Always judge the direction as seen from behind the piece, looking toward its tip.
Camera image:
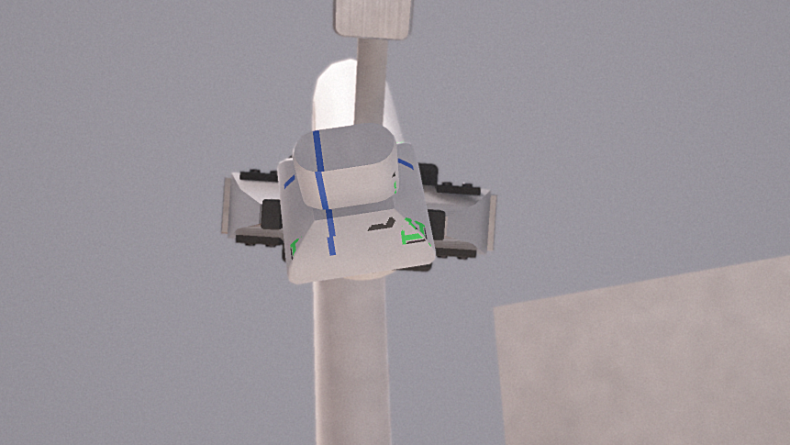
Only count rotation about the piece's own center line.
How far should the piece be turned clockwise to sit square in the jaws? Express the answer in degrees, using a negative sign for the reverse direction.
-11
